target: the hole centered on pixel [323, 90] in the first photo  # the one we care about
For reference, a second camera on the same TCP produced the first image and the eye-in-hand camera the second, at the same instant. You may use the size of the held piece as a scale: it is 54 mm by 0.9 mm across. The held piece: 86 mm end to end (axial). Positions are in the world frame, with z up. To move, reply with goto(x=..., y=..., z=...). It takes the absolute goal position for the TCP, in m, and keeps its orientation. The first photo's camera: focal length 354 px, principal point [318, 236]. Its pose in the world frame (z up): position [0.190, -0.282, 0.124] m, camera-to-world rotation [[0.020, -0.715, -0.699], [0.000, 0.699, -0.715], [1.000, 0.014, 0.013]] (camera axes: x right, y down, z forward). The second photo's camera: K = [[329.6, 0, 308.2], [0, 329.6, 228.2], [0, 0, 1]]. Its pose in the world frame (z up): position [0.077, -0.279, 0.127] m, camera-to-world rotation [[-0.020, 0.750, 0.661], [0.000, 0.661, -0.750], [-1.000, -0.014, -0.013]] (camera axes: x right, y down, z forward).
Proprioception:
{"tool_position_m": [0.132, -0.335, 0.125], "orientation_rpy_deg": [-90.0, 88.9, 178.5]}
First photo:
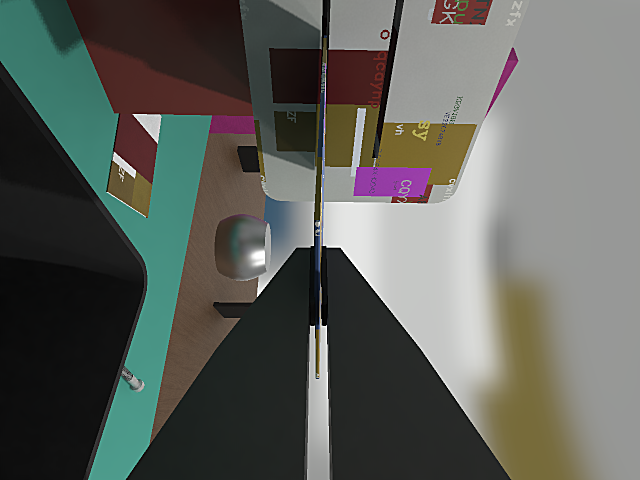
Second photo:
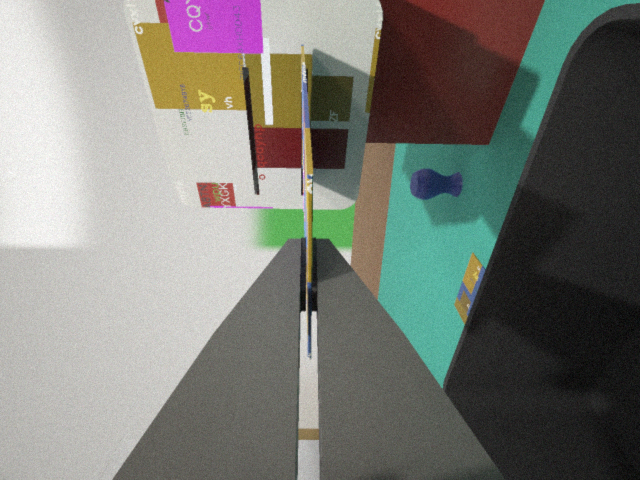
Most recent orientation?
[-90.0, 88.9, 178.5]
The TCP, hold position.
goto(x=0.132, y=-0.335, z=0.125)
